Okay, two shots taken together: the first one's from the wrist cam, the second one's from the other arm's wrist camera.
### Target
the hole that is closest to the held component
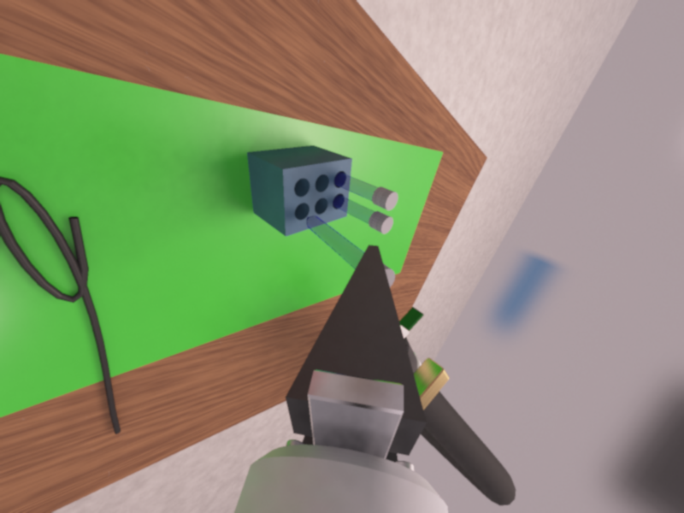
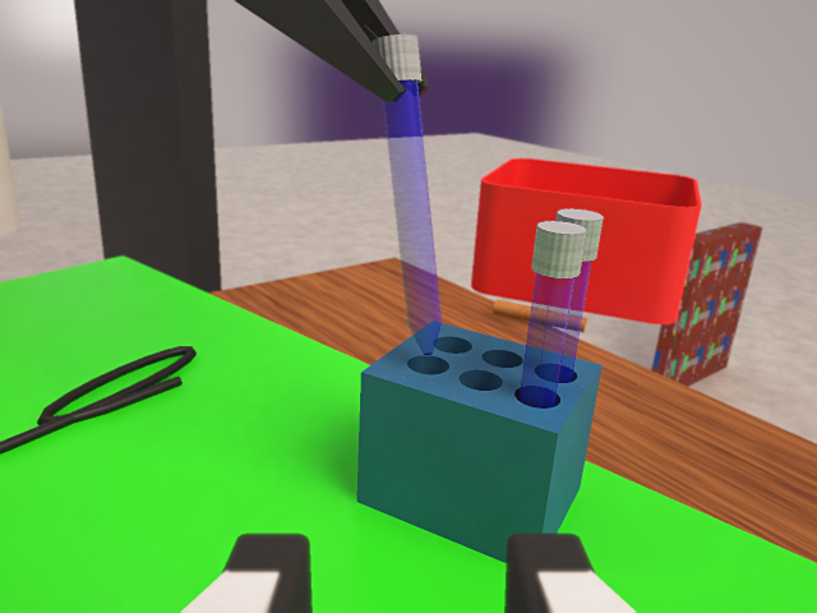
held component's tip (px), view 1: [308, 218]
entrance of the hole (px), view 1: [302, 211]
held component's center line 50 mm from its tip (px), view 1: [336, 241]
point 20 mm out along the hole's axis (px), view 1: [317, 220]
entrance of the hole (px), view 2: [428, 364]
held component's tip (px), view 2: [428, 354]
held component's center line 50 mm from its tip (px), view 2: [412, 211]
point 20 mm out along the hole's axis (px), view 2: [432, 313]
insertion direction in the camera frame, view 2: [-0.06, 0.93, 0.37]
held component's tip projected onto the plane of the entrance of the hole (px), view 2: [426, 370]
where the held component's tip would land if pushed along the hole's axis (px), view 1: [303, 215]
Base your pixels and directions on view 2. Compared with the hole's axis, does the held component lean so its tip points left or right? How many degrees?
right, 10 degrees
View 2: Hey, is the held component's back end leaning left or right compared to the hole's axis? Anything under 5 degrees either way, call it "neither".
left
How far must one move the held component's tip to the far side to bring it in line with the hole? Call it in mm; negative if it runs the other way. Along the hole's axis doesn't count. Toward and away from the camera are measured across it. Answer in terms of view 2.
+4.5
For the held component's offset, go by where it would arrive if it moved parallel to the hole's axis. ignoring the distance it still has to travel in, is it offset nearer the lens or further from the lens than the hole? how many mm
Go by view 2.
nearer the lens, 4.5 mm
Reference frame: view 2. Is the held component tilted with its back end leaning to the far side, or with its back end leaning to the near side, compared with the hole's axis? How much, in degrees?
far side, 11 degrees
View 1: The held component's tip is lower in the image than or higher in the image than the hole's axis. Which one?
lower
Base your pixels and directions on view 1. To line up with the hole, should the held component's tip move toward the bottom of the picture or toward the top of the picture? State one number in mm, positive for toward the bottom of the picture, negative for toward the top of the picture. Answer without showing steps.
-2.4
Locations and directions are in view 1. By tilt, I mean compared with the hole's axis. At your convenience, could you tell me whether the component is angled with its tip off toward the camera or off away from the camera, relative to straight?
Away
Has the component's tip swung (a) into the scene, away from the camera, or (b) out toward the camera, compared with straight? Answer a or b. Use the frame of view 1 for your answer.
a
